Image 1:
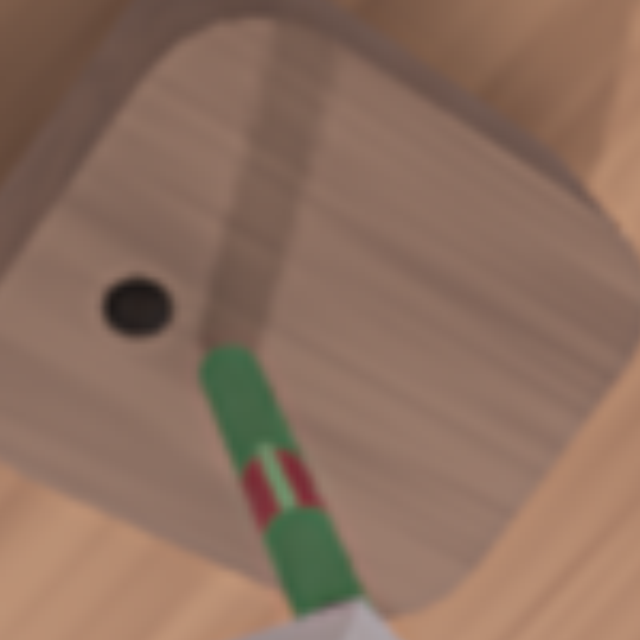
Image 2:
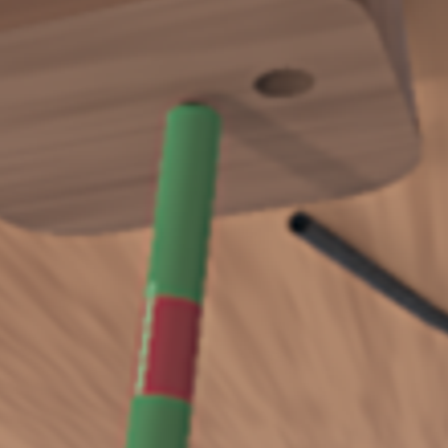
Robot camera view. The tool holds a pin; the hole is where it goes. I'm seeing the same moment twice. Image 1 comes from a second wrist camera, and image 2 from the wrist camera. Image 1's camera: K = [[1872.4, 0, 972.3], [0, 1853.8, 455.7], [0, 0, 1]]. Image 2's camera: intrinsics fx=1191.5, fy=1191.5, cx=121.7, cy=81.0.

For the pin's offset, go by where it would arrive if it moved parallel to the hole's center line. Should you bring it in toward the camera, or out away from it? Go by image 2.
In toward the camera
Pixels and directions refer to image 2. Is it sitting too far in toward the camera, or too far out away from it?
Too far out away from it
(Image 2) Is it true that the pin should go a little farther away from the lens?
No
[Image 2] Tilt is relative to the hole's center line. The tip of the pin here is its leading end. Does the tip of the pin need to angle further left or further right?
Further left
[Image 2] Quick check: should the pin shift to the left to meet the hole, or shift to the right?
It should shift to the right.
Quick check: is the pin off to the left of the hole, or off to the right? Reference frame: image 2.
It's off to the left.
